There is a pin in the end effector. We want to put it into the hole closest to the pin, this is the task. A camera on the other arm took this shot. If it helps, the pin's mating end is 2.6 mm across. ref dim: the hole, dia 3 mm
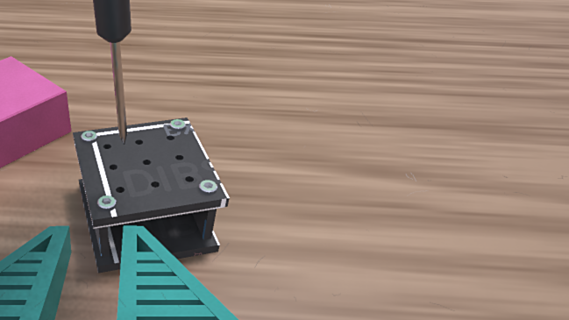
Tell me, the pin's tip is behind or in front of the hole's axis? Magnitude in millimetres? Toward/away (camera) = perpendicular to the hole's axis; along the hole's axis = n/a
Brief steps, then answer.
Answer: Bottom at (124,144), hole at (120,189)
Gap along the axis ≈ 17.0 mm
Pushed straight in, it lands at (125,186)
Its miss has a component of 3.4 px away from the viewer
Scale that way ≈ 2.03 px/mm
Offset = 3.4 / 2.03 = 1.7 mm
=> behind, 1.7 mm
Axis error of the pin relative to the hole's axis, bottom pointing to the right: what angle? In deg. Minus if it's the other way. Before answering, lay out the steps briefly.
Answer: Bottom at (124,144)
30 mm back along its center line: (115,49)
If it were straight, that would be at (121,48)
The difference has a component of 5.9 px to the left
At about 3.92 px/mm, that's 5.9 / 3.92 = 1.5 mm
Its tail end leans asin(1.5 / 30) = 3° that way, so its bottom points to the right
=> 3
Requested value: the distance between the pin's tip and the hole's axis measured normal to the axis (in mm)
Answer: 2.3 mm
